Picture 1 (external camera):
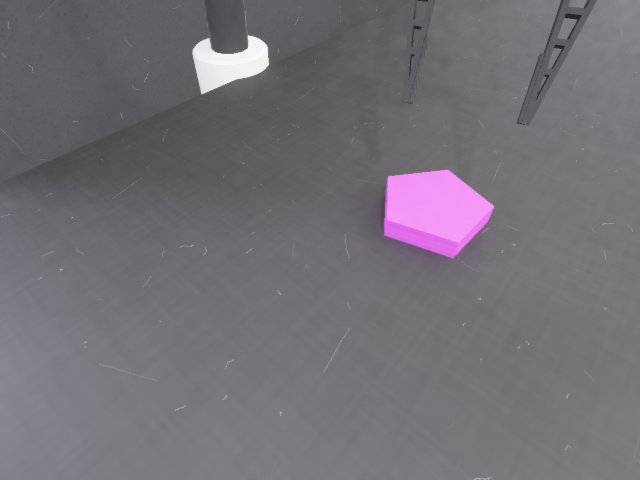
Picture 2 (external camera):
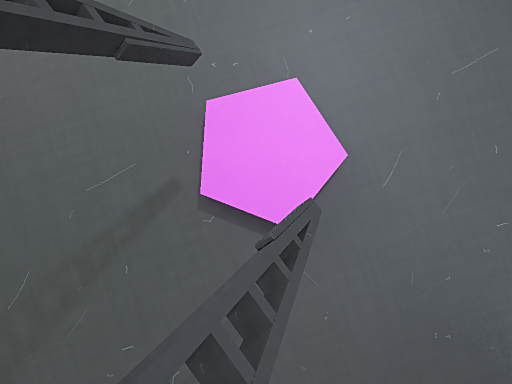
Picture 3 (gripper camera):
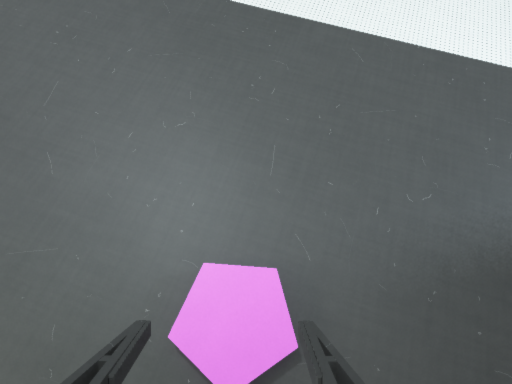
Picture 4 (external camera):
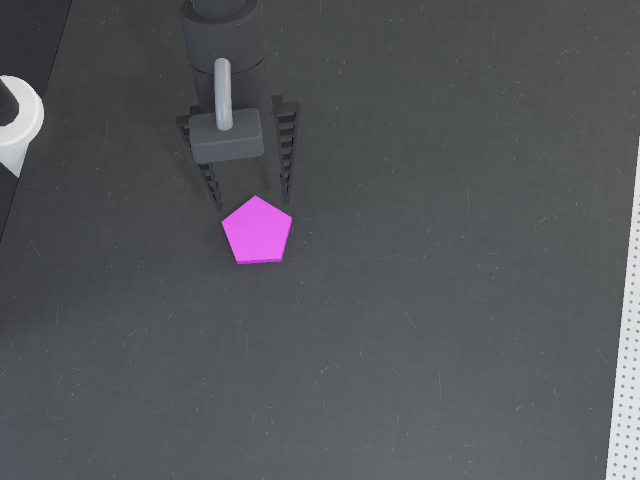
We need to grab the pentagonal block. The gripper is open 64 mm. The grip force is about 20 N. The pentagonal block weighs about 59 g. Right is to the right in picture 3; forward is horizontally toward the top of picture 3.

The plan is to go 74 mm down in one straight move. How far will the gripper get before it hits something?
About 64 mm
